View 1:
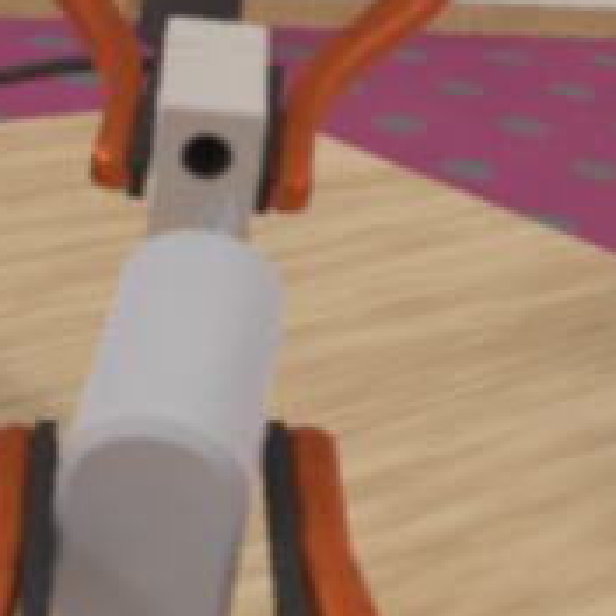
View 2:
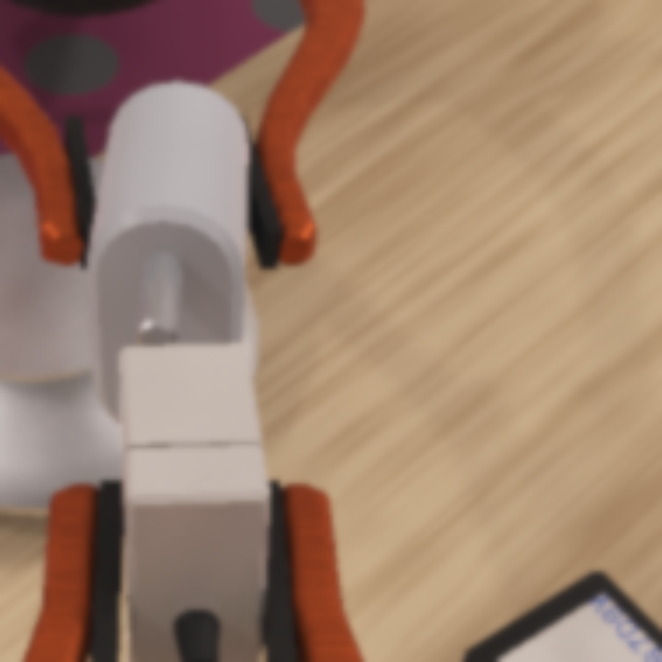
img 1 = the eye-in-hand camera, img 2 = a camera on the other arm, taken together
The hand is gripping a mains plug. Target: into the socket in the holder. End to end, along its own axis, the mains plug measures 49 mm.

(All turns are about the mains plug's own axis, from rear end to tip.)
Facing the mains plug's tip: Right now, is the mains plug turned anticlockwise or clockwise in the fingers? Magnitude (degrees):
anticlockwise, 5.2°
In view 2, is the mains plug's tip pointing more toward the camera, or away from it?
toward
